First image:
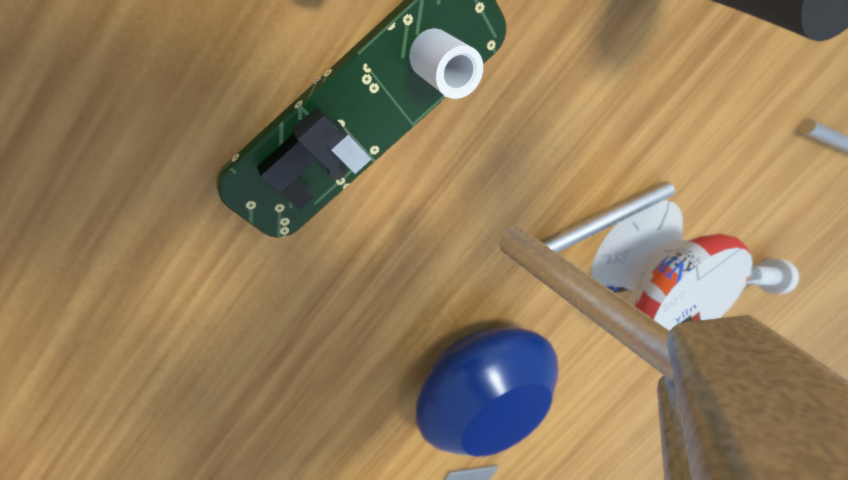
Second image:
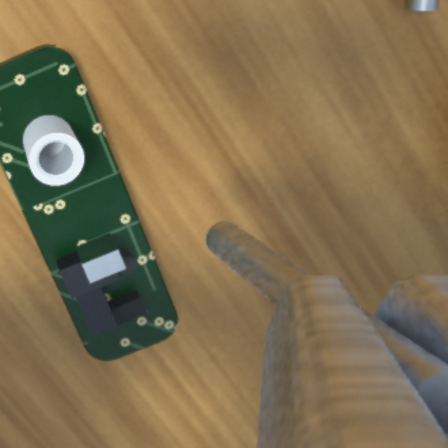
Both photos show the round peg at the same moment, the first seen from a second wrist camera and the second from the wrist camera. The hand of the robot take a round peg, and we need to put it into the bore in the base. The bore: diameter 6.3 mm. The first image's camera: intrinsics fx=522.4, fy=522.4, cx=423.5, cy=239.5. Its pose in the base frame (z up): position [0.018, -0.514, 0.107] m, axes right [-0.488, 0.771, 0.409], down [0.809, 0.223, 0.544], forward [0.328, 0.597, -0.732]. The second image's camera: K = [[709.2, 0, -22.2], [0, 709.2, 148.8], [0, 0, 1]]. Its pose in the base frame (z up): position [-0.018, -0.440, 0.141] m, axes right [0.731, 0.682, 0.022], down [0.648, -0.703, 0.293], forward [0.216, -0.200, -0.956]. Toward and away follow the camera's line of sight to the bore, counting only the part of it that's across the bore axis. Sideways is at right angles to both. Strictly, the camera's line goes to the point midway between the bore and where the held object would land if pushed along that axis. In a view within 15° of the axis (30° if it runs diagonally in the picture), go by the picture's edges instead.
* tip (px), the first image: (511, 239)
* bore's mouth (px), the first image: (460, 72)
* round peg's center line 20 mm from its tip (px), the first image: (596, 301)
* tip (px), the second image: (223, 238)
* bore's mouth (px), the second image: (56, 159)
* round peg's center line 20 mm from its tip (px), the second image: (283, 282)
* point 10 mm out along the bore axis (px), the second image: (64, 177)
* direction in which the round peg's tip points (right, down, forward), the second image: [-0.02, -0.14, 0.99]
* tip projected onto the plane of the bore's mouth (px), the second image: (177, 184)
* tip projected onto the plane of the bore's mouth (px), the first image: (452, 179)
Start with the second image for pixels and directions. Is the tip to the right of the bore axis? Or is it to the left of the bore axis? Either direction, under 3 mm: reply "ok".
right
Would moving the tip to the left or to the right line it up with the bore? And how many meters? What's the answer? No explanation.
left, 0.0223 m
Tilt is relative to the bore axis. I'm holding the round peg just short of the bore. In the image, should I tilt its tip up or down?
Up
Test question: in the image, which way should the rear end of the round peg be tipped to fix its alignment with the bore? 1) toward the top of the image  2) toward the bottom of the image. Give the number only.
2
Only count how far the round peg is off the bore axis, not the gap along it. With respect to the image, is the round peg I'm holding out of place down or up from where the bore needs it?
down
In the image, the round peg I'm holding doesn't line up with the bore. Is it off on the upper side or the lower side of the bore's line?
lower
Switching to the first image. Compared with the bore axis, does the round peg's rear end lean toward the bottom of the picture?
no
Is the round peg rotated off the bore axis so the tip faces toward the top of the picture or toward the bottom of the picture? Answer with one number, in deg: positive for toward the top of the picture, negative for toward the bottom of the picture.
-7
